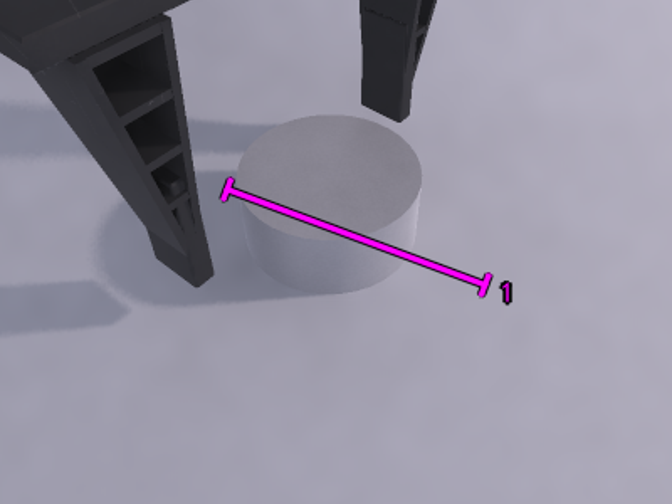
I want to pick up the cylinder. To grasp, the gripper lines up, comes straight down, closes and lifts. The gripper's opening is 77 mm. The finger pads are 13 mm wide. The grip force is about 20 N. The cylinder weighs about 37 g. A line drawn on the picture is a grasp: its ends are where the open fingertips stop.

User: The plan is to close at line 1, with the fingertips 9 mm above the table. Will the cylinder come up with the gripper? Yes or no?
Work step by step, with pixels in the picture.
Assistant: Open fingertips: [227, 189] and [485, 284]
Way in: clear.
The fingers overlap it by 13 mm from their tips.
Width at the pads: 49 mm
Once gripped, the pads press on it head-on.
Weight: about 37 g
Center of mass: [330, 199], 8 mm horizontally from the middle of where it's gripped
The pads can hold that.
Answer: Yes
